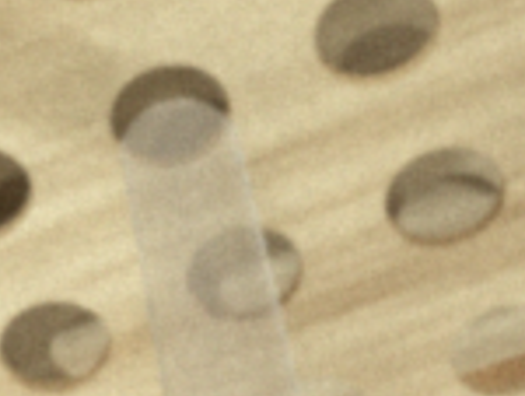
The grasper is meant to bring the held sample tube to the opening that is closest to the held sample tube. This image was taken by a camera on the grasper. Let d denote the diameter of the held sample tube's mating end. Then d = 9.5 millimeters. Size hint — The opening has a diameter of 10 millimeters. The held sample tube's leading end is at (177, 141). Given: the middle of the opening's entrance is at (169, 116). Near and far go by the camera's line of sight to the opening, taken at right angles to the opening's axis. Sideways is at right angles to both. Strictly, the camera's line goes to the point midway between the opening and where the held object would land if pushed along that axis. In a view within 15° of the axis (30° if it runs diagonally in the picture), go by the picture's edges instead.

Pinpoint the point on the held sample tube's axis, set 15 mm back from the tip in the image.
(202, 260)
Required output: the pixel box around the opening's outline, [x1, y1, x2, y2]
[109, 64, 231, 167]
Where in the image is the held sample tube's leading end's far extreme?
(188, 180)
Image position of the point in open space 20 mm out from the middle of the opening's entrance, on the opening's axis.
(204, 247)
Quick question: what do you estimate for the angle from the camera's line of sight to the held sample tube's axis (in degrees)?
39
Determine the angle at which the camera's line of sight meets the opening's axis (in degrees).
31
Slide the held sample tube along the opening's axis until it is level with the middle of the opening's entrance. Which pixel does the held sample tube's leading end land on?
(170, 115)
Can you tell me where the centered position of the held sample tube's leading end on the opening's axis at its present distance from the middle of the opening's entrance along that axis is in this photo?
(177, 143)
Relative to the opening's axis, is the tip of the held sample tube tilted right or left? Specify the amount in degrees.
2° right
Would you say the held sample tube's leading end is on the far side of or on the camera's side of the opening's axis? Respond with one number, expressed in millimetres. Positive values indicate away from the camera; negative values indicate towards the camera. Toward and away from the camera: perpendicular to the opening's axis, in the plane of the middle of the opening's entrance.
-0.1
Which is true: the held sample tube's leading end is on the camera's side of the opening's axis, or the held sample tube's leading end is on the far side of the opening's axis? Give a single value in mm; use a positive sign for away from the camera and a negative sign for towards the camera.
-0.1
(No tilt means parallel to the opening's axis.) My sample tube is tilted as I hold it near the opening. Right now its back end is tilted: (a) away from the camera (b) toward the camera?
a
